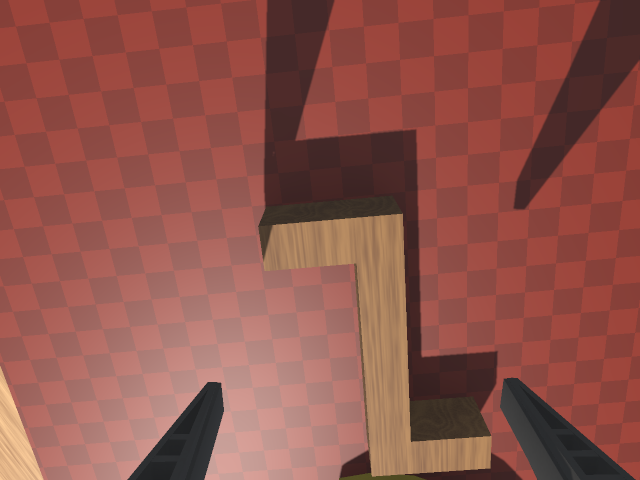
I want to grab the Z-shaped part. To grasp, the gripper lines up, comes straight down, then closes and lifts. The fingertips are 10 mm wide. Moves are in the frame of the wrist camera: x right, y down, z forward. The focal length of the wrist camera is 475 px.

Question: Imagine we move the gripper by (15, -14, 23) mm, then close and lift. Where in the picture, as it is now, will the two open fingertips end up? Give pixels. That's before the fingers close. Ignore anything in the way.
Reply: (280, 331) and (519, 328)

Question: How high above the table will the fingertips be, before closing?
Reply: 20 mm

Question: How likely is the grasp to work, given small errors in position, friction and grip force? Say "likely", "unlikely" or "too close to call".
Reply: too close to call
